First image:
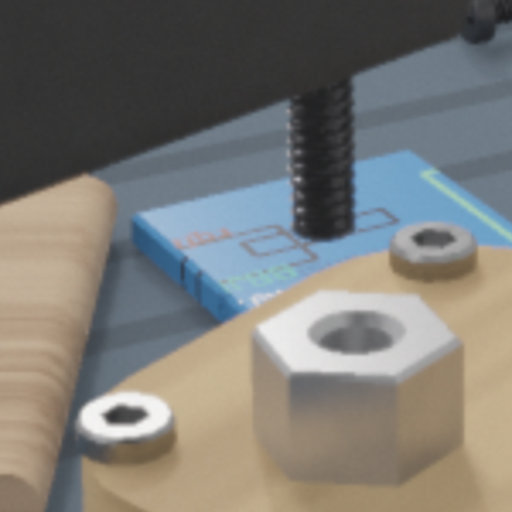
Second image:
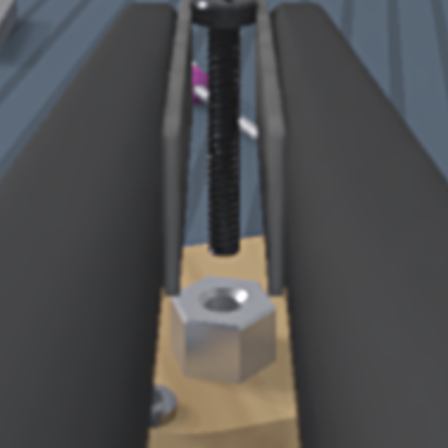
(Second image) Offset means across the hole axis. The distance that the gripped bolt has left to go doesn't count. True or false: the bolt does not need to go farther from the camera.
False
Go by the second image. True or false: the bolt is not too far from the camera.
True
